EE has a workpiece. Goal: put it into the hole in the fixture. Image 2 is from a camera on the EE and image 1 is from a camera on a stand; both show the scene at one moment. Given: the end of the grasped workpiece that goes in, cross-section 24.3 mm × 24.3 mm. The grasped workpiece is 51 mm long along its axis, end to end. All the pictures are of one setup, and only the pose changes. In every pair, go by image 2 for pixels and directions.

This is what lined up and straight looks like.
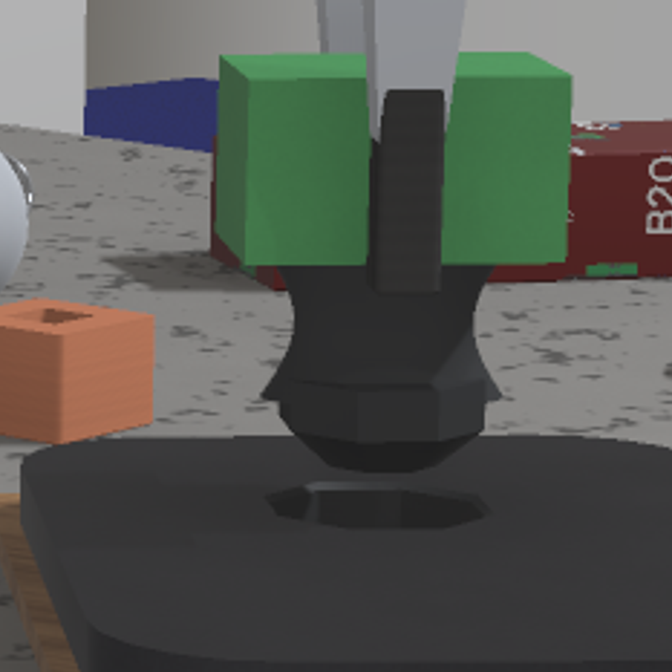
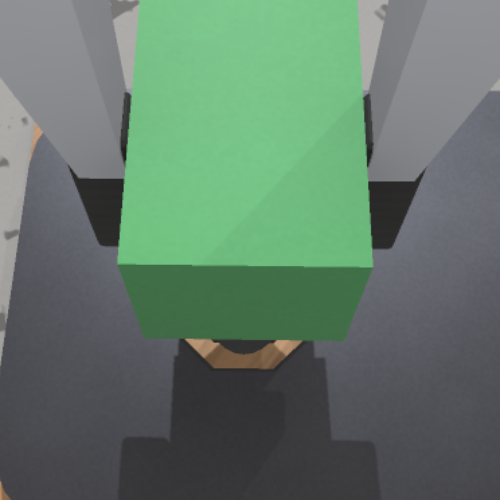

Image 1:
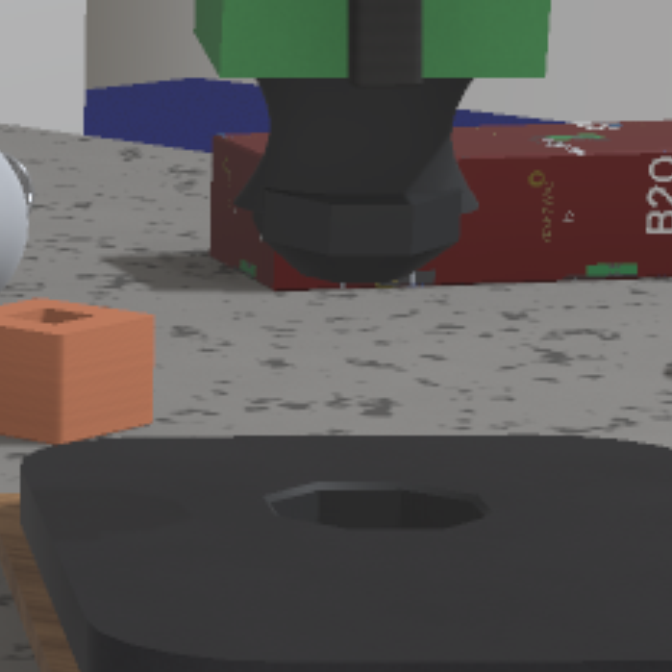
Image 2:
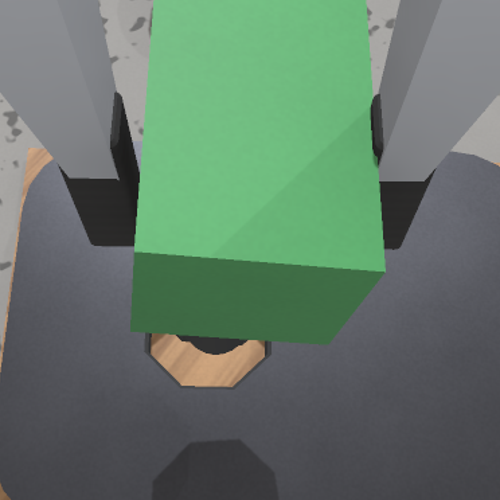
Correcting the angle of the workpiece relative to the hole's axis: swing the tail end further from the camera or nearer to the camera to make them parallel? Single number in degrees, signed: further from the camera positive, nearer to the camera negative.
-1
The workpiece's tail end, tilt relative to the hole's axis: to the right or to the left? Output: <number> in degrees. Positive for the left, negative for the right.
-6
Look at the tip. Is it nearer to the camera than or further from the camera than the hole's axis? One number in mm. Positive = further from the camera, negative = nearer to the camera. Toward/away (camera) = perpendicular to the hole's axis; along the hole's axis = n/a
-4.1
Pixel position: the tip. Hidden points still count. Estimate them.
[210, 289]
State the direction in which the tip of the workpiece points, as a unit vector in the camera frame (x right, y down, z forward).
[-0.14, 0.38, 0.91]
